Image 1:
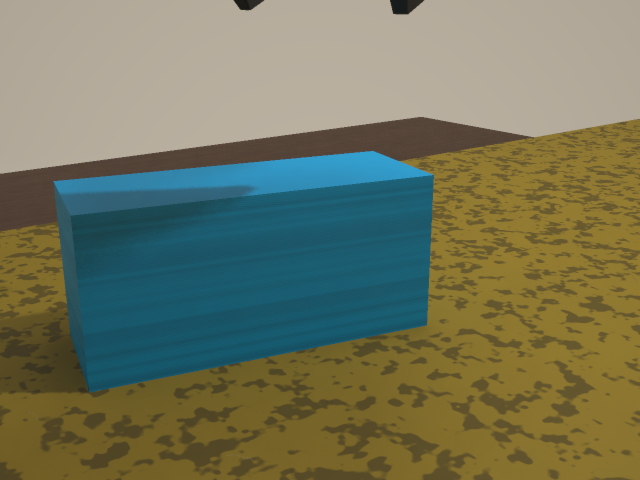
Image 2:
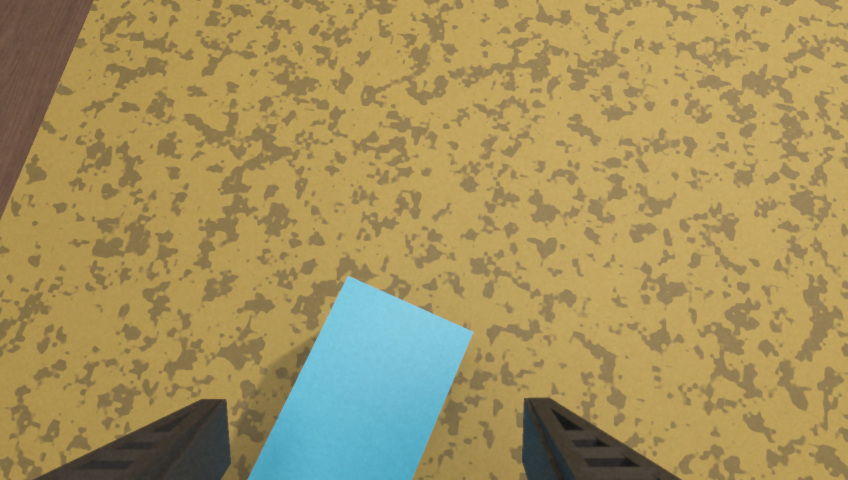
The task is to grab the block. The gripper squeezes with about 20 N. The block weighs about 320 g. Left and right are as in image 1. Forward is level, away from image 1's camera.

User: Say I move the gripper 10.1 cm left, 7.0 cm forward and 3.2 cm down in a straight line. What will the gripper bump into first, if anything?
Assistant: Nothing
